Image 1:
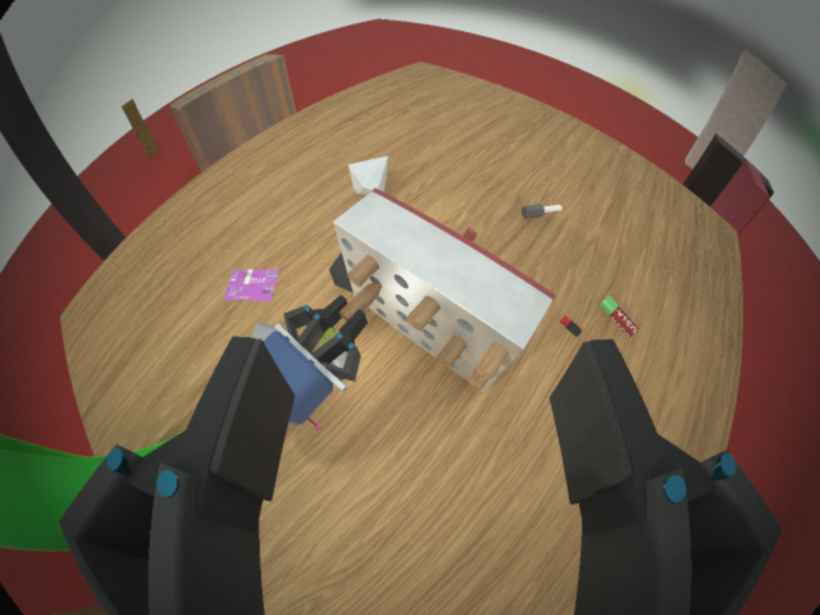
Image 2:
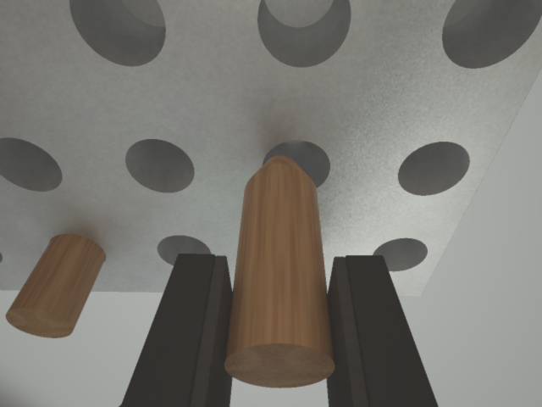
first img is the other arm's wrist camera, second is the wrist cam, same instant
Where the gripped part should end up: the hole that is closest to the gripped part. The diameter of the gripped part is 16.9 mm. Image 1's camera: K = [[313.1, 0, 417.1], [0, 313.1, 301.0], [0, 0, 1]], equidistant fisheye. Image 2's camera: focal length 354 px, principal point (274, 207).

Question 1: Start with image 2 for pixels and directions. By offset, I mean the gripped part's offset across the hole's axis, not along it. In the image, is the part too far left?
Yes

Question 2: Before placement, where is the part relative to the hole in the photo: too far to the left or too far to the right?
It's too far to the left.

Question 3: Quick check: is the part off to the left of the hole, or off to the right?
It's off to the left.
